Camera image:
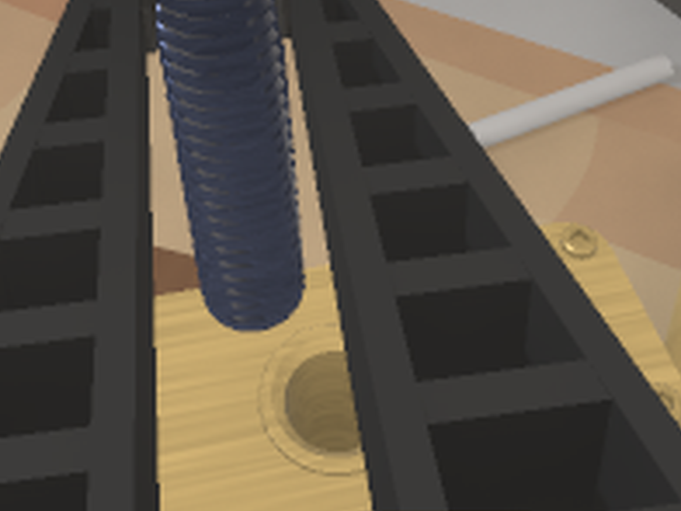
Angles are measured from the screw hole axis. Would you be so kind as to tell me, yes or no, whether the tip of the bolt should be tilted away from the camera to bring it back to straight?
No

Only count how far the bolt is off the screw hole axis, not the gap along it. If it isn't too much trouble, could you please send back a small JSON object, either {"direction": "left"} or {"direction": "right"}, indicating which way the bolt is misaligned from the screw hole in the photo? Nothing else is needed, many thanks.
{"direction": "left"}
